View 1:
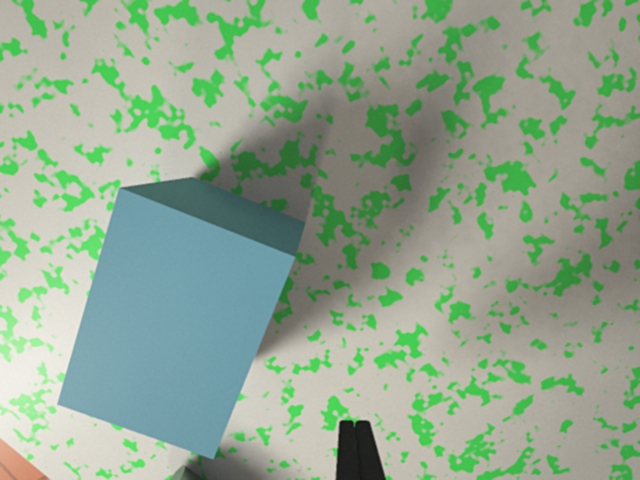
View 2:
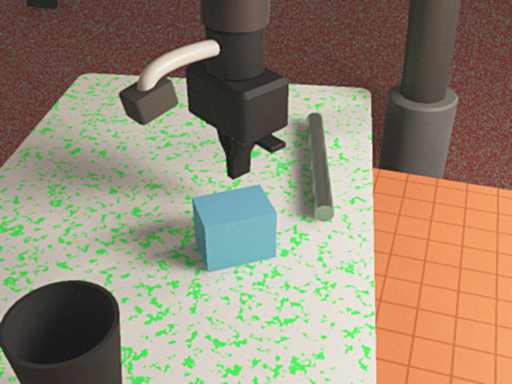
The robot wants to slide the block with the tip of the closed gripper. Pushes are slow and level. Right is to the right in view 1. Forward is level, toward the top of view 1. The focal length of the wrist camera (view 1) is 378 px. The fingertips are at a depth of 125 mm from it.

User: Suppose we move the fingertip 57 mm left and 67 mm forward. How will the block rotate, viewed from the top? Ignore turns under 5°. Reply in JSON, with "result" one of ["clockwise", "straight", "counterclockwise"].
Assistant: {"result": "counterclockwise"}

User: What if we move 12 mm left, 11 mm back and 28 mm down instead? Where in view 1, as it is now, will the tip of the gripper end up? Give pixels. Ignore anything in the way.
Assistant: (317, 421)

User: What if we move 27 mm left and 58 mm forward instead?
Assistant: (267, 283)
